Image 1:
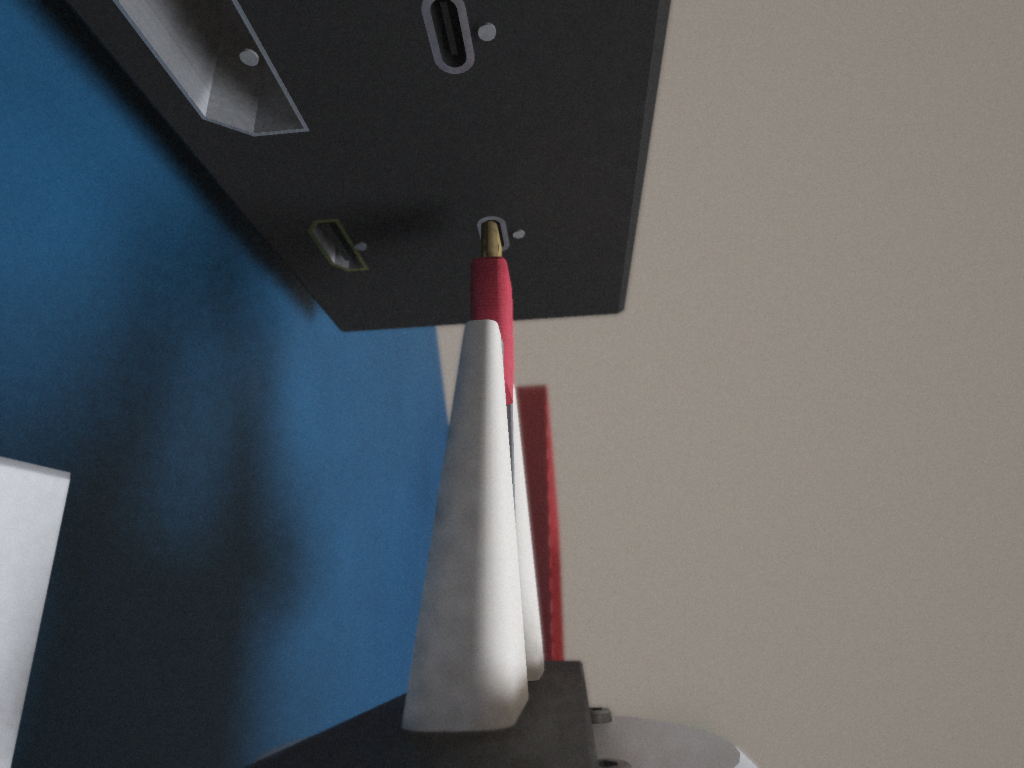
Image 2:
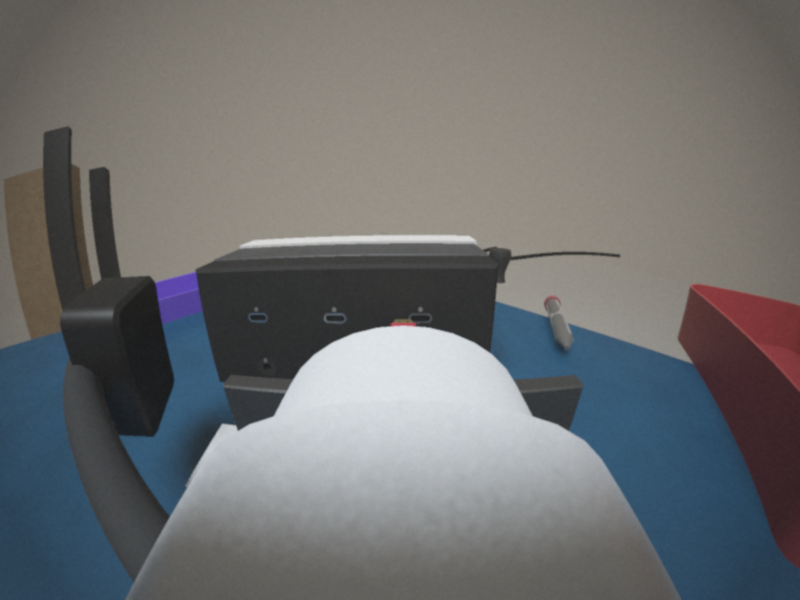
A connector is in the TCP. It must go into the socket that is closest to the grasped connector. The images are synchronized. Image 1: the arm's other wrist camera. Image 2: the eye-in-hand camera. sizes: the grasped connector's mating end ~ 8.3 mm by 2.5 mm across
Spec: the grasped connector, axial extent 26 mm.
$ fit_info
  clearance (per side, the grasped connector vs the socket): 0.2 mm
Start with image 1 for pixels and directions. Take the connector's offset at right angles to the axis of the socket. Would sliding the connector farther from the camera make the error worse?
No
